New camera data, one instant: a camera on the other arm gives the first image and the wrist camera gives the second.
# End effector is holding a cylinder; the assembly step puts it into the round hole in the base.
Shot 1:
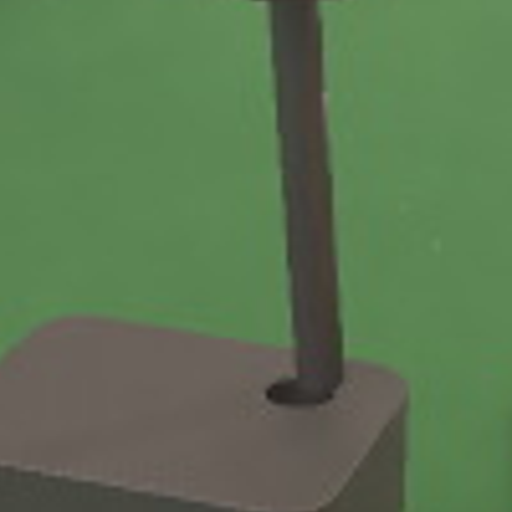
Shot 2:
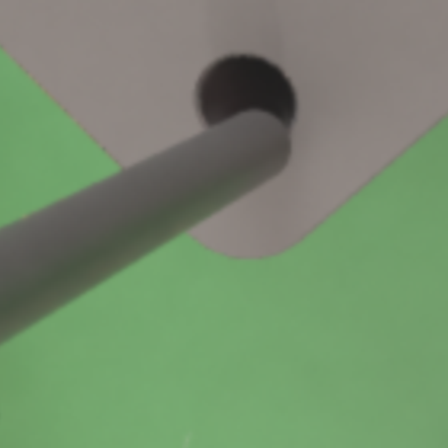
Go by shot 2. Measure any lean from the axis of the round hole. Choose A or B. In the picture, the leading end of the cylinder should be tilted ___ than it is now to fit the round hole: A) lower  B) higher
B

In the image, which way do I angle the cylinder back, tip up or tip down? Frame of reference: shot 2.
Tip up

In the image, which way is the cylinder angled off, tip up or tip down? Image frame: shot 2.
Tip down

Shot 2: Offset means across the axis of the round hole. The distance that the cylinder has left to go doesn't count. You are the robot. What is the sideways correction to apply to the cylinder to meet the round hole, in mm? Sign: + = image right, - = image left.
-1 mm

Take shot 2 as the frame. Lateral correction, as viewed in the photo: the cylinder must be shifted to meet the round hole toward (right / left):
Left

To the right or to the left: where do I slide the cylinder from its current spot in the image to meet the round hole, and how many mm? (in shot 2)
To the left, 1 mm

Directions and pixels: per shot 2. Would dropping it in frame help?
No

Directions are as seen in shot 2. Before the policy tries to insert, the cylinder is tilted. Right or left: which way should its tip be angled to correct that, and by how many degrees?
Left, 3 degrees

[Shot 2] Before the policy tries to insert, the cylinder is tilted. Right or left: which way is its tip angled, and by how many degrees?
Right, 3 degrees

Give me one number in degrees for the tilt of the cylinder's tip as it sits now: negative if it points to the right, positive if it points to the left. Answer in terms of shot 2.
-3°
